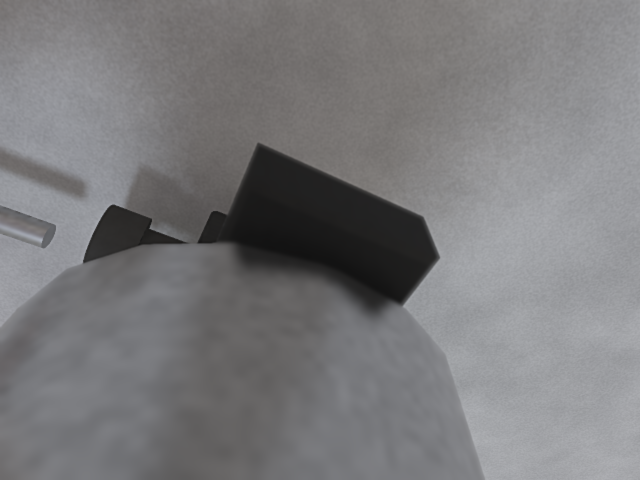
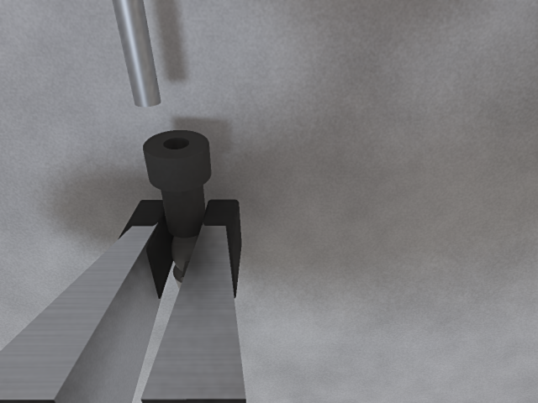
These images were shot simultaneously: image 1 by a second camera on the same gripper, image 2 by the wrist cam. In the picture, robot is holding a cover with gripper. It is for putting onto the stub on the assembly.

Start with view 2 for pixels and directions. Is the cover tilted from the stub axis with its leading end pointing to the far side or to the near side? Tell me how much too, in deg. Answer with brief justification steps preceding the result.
Leading end at (176, 143)
30 mm back along its center line: (188, 234)
If it were straight, that would be at (191, 238)
The difference has a component of 4.5 px to the far side
At about 2.09 px/mm, that's 4.5 / 2.09 = 2.2 mm
Its tail end leans asin(2.2 / 30) = 4° that way, so its leading end points to the near side
Final answer: 4° to the near side

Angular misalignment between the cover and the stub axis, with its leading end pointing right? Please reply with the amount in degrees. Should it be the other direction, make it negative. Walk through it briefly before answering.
Leading end at (176, 143)
30 mm back along its center line: (188, 234)
If it were straight, that would be at (191, 238)
The difference has a component of 2.4 px left
At about 3.52 px/mm, that's 2.4 / 3.52 = 0.7 mm
Its tail end leans asin(0.7 / 30) = 1° that way, so its leading end points right
Final answer: 1

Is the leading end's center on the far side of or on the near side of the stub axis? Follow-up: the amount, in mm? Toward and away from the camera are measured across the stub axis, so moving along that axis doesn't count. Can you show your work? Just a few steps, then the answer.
View 2: leading end at (176, 143), stub at (148, 102)
View 1: leading end at (98, 236), stub at (48, 236)
Let g be the gap along the axis, d the offset away from view 2's camera, and s the offset to the right in view 2
s ≈ 4.7 mm
In view 2 it looks 10.1 mm out along the axis: 0.96 g - 0.28 d + 0.01 s = 10.1
In view 1 it looks 8.6 mm out along the axis: 0.96 g + 0.27 d - 0.12 s = 8.6
Solving: g = 10.0 mm, d = -1.6 mm
Final answer: 1.6 mm to the near side

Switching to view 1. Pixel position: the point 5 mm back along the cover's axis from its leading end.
(121, 244)

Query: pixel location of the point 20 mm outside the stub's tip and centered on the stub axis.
(137, 267)

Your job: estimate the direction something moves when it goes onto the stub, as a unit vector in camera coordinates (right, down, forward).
[-0.90, -0.37, -0.24]

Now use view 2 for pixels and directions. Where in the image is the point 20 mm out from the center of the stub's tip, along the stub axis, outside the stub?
(162, 178)

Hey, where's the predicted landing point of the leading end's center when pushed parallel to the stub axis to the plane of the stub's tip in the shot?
(169, 102)

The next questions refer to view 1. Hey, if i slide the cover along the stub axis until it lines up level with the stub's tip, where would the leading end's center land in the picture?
(51, 219)
